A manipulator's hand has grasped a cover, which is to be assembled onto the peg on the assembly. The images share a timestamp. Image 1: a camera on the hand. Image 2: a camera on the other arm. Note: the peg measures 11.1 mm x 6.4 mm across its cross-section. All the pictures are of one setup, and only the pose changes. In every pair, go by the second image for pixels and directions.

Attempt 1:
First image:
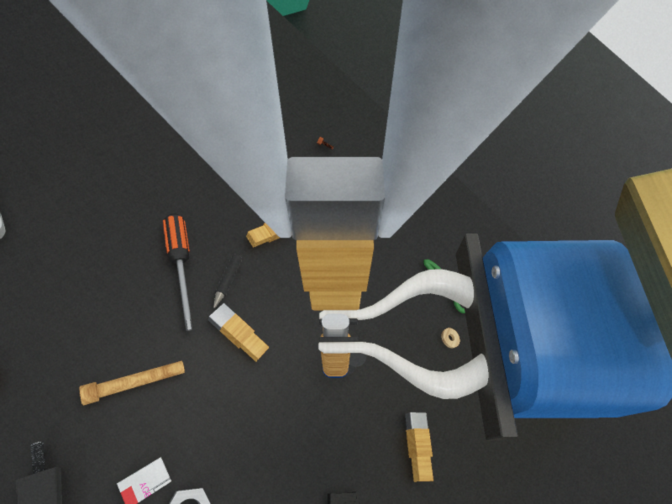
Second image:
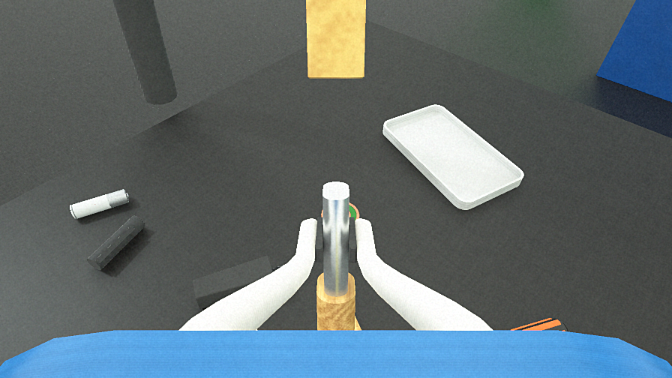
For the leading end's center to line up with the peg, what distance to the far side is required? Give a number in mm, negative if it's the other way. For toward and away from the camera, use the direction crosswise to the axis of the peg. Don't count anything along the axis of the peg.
0.0

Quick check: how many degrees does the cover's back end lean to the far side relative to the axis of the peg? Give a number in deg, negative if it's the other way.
0

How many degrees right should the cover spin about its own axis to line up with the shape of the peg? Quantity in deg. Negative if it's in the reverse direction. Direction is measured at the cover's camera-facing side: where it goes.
0
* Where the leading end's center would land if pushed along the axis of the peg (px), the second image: (335, 190)
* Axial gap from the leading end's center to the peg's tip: 28.2 mm

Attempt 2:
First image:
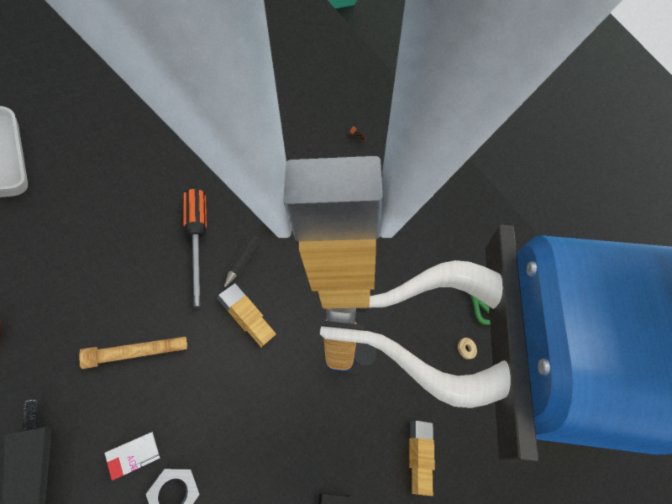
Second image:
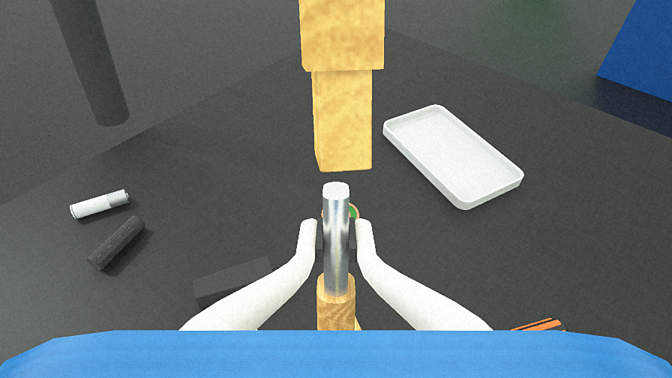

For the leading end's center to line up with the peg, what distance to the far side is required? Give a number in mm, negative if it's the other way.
1.3

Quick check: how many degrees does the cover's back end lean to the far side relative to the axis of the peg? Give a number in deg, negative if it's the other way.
4

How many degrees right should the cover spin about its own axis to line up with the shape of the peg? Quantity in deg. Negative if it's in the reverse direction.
-7
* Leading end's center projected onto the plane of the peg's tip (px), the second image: (341, 192)
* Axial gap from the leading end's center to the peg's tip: 8.1 mm

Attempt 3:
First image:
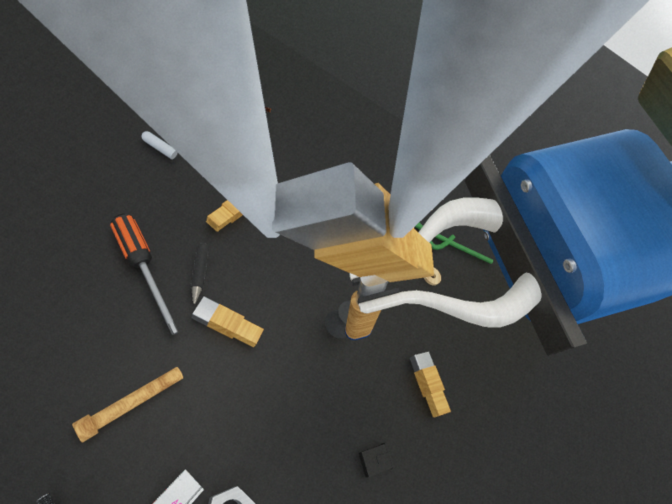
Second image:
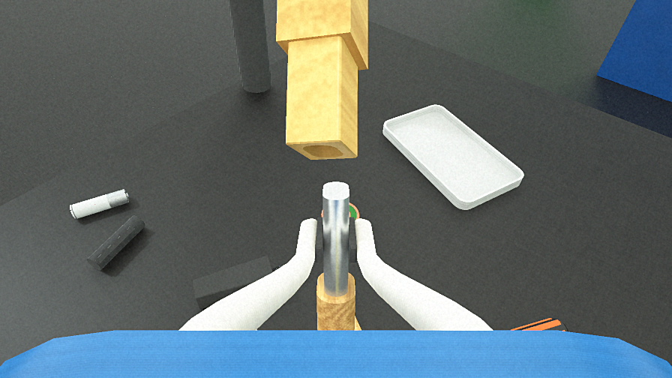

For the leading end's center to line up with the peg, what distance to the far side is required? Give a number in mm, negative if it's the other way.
9.8

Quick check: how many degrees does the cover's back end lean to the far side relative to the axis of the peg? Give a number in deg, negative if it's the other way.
31

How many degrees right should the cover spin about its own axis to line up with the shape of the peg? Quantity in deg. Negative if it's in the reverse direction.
15
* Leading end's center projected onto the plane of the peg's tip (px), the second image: (324, 208)
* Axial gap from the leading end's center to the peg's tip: 13.3 mm
